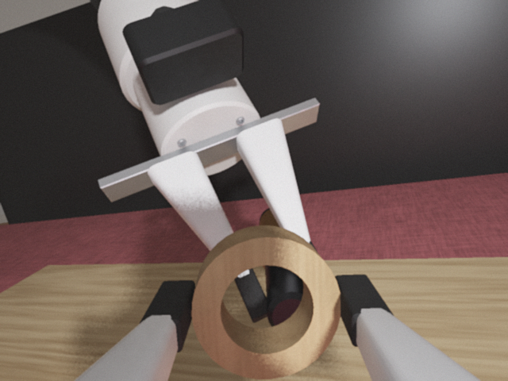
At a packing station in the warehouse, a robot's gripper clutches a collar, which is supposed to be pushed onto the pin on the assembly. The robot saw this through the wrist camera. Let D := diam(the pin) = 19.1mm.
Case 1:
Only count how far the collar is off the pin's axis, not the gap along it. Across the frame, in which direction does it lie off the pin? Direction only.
left
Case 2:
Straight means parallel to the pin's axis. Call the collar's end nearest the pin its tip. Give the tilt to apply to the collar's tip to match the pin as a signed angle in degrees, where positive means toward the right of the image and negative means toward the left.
+5°
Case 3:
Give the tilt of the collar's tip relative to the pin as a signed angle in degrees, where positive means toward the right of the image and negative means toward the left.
-5°
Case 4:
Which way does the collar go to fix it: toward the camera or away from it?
Away from the camera, 27.8 mm.
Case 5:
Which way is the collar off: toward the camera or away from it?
Toward the camera, 27.8 mm.
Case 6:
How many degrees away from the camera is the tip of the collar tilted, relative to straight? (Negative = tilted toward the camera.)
3°
